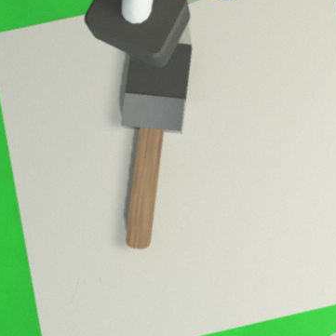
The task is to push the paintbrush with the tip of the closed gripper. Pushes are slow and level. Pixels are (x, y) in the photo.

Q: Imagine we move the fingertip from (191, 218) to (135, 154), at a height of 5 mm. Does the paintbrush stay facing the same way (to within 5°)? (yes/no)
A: no
